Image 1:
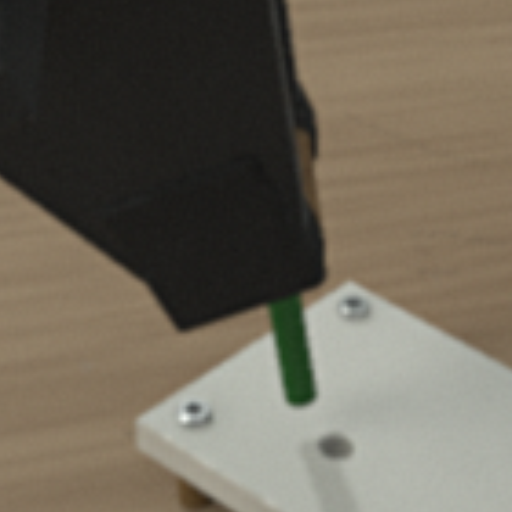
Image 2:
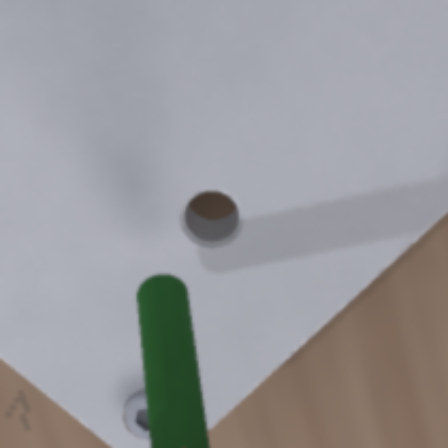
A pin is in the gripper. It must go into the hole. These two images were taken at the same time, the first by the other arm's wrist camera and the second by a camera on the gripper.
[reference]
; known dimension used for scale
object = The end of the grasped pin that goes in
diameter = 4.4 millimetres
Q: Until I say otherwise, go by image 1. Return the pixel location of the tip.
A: (300, 395)
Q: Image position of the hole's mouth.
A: (338, 445)
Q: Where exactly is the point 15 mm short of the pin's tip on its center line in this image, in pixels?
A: (286, 314)
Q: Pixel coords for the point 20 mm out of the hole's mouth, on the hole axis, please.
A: (343, 326)
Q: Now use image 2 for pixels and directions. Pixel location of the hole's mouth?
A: (211, 218)
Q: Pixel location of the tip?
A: (162, 295)
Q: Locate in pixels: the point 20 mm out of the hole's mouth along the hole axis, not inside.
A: (204, 318)
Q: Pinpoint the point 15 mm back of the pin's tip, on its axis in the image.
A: (174, 400)
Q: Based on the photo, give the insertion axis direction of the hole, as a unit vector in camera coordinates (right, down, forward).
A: [0.03, -0.48, 0.88]
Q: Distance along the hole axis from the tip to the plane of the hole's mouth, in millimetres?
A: 5.3 mm
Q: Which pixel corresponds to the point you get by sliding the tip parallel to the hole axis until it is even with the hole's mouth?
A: (165, 270)
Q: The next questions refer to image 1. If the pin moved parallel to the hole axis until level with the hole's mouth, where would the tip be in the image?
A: (300, 425)
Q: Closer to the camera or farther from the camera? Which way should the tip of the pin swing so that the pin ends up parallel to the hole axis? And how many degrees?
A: closer, 7°
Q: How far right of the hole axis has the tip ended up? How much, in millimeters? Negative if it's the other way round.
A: -5.2
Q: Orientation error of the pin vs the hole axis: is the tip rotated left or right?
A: right
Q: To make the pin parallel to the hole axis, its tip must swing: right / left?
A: left
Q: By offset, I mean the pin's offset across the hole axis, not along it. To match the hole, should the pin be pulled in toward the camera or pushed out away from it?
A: Pulled in
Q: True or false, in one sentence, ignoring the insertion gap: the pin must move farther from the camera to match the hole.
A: False, it must not move farther from the camera.
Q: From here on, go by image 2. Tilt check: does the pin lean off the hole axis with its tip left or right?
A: left
